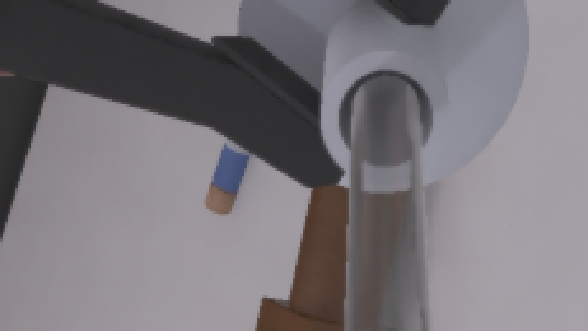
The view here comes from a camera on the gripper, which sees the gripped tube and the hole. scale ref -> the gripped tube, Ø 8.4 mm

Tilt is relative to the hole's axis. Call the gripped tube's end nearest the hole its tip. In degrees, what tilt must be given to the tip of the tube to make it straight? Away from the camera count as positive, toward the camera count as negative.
+5°
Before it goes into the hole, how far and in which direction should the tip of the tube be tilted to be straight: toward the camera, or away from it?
5° away from the camera
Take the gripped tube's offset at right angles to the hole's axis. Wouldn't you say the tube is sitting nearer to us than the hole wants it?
Yes
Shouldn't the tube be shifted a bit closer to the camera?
No
